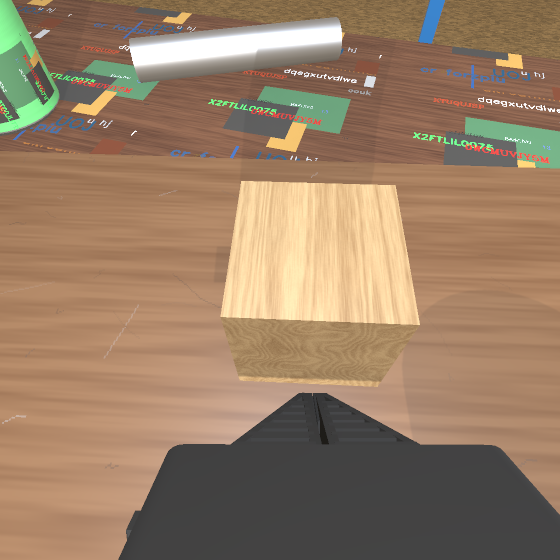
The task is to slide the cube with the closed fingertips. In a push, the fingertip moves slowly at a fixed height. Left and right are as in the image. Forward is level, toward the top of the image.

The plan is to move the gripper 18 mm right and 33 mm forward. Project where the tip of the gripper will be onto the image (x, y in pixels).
(352, 326)

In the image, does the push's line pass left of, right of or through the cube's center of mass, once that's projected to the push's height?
Right of it

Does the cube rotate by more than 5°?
Yes.

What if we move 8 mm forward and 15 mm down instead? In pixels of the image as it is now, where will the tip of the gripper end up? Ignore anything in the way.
(308, 401)

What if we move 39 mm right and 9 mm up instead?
(435, 408)

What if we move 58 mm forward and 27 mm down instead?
(302, 305)

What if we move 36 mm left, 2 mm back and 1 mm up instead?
(204, 419)

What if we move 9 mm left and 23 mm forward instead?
(286, 351)

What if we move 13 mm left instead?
(275, 415)
